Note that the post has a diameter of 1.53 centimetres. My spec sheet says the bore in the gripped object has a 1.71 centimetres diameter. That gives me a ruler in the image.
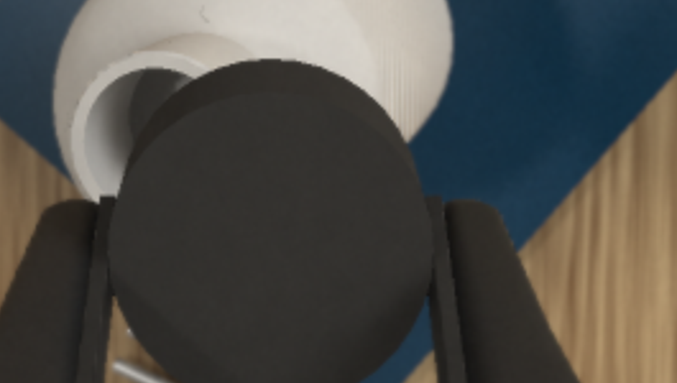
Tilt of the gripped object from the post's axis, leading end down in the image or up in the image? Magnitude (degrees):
Up, 4°
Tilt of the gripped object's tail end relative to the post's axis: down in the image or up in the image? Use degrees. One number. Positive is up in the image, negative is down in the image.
-4
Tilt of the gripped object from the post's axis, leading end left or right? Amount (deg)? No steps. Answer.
Left, 11°
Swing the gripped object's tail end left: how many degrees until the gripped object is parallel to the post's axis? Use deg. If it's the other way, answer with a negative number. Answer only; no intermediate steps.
+11
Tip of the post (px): [156, 143]
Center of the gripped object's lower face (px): [270, 205]
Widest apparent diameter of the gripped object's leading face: 299 px
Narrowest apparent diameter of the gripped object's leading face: 289 px
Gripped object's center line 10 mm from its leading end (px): [270, 243]
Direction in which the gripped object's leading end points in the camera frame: [0.00, -0.14, 0.99]
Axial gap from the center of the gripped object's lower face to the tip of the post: 25.0 mm
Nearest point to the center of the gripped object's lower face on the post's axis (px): [72, 195]
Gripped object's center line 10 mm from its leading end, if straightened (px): [241, 232]
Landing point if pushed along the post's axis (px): [328, 150]
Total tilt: 11°
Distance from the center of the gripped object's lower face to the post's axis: 14.3 mm
